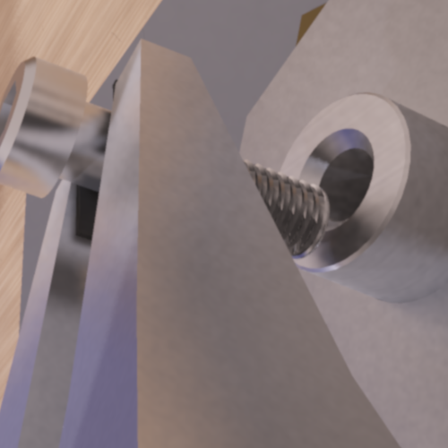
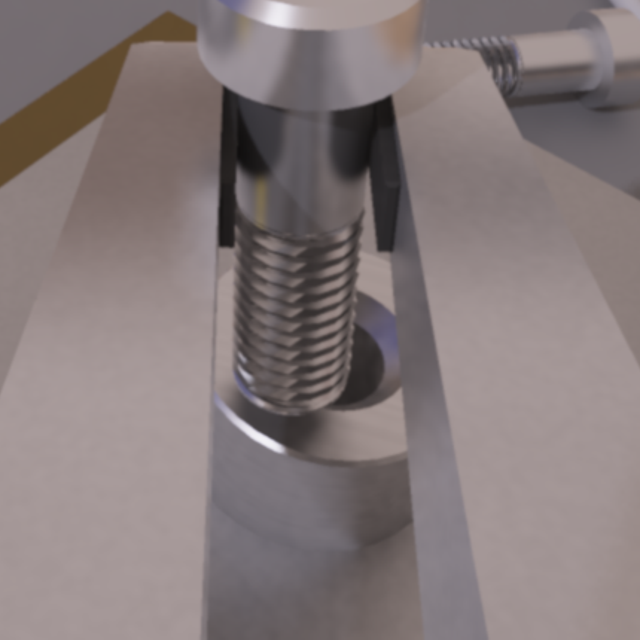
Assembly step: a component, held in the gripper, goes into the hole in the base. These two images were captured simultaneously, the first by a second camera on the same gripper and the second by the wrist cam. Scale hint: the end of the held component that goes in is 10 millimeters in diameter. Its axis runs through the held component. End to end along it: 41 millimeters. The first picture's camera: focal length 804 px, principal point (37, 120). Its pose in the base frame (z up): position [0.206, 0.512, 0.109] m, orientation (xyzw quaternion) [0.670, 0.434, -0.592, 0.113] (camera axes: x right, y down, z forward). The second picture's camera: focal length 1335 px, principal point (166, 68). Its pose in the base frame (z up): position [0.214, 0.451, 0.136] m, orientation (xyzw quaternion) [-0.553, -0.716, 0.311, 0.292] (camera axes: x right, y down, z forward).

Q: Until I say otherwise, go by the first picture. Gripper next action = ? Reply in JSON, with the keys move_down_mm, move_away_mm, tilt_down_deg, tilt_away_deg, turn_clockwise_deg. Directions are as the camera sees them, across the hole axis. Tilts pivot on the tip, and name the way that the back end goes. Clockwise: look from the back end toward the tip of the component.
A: {"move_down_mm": -6.4, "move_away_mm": 2.6, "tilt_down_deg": -3, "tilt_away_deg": -6, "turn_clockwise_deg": 0}
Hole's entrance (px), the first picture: (332, 179)
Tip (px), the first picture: (307, 223)
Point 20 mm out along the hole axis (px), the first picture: (204, 123)
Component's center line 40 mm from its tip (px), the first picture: (12, 118)
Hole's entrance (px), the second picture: (331, 343)
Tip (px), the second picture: (289, 371)
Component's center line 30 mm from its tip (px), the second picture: (306, 86)
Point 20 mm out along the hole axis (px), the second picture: (369, 182)
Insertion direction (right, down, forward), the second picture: [-0.07, 0.77, 0.64]
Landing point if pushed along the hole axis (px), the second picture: (285, 391)
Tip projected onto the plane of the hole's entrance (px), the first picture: (324, 230)
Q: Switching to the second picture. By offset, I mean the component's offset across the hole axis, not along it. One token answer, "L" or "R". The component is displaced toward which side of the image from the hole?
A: L
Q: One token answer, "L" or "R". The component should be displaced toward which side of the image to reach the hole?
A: R
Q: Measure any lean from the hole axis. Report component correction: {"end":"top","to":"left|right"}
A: {"end":"top","to":"right"}
